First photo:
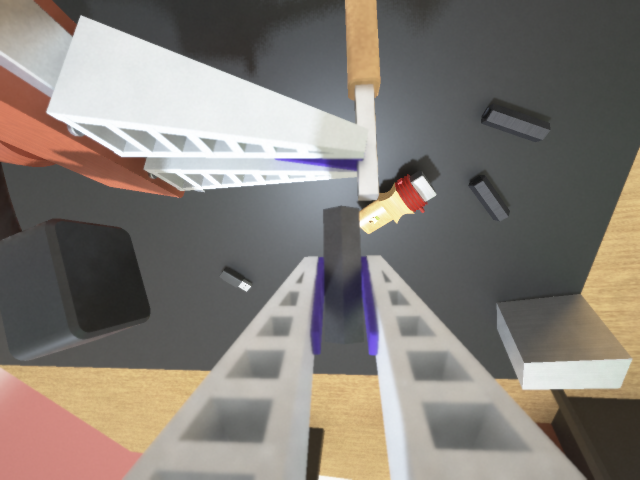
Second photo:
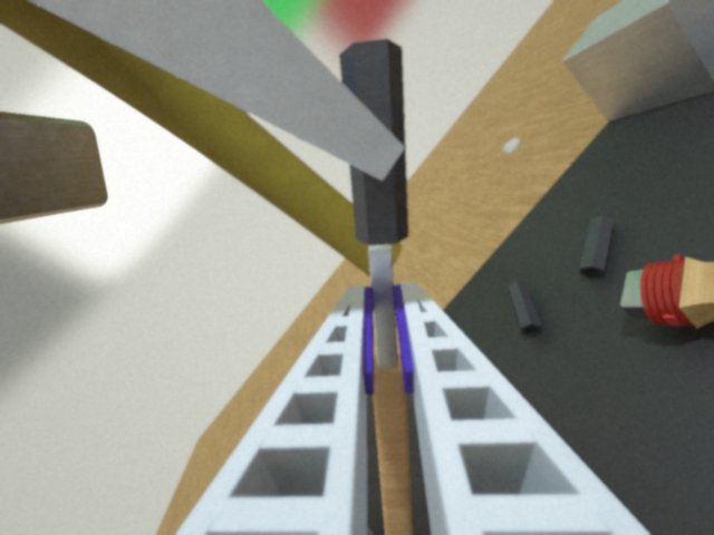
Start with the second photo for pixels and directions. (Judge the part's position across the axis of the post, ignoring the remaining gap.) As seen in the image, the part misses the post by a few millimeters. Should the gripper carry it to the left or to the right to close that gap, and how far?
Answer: To the left, 1 mm
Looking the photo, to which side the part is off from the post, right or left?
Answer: Right
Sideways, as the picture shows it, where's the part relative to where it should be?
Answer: Too far right
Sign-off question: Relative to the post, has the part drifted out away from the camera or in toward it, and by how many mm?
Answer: In toward the camera, 9 mm
